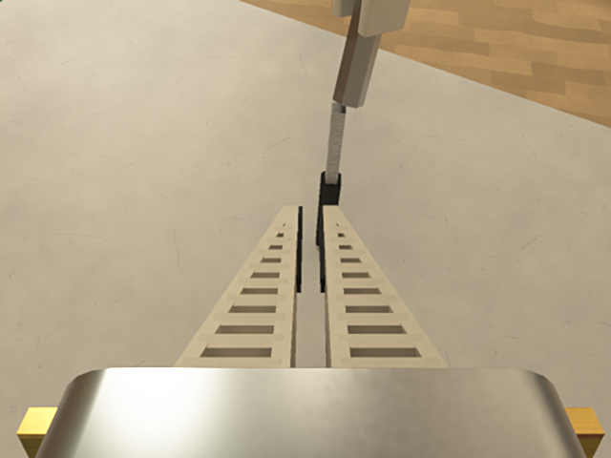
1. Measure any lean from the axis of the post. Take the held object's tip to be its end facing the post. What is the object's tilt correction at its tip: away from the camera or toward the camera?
The tip needs 31° away from the camera.

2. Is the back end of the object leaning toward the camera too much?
No

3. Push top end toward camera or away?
toward

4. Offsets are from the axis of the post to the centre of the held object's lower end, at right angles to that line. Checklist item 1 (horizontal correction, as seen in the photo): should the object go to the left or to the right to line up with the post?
Left

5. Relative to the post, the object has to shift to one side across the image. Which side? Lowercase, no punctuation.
left

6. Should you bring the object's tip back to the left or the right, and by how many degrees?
The right, 7°

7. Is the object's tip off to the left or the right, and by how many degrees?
The left, 7°
